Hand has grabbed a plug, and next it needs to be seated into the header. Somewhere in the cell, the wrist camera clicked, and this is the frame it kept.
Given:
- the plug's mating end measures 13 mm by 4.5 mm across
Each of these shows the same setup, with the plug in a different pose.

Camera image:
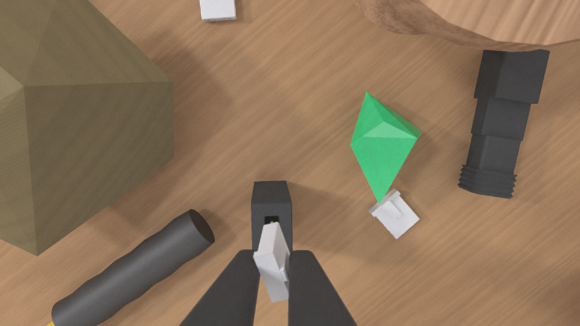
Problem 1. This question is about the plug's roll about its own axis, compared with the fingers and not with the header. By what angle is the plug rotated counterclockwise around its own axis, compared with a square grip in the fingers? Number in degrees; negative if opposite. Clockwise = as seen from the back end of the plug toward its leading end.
18
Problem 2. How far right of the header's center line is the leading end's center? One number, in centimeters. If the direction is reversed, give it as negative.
0.16
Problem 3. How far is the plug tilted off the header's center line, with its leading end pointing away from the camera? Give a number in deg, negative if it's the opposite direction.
-14
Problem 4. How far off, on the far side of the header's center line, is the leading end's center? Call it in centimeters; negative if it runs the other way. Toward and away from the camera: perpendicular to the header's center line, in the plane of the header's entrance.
-0.30
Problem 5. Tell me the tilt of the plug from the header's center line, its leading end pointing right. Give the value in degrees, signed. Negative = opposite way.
8

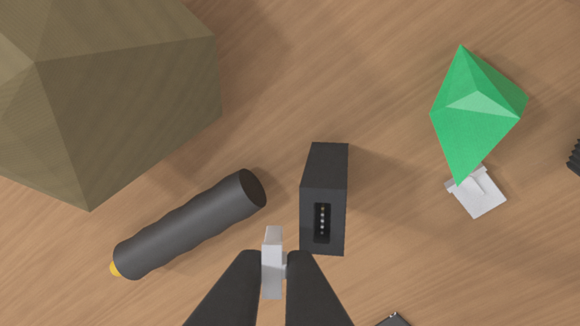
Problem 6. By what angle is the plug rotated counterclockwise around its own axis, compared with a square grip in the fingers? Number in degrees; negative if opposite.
0
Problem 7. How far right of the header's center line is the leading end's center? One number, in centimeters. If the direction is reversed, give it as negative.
-1.17
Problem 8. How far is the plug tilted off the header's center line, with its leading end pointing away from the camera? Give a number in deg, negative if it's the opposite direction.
12
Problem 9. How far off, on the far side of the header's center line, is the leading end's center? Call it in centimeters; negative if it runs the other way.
0.90
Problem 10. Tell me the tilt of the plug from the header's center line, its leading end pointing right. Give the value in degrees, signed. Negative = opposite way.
-5

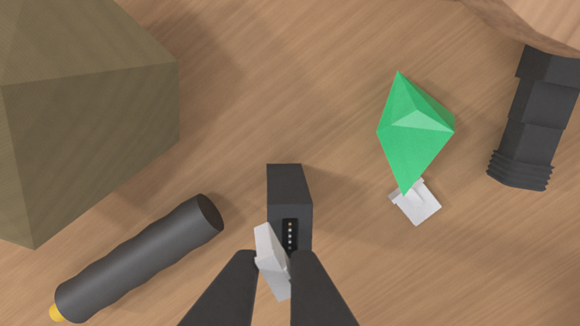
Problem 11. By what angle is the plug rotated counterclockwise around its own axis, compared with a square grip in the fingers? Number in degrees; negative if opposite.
23
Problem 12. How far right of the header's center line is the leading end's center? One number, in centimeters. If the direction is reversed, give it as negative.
-0.59
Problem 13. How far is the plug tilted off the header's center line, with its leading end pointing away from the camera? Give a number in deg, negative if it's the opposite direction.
-8
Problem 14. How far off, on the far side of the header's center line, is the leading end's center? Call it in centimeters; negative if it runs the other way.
-0.20
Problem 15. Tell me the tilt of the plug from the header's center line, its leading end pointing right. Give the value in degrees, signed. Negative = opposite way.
-4
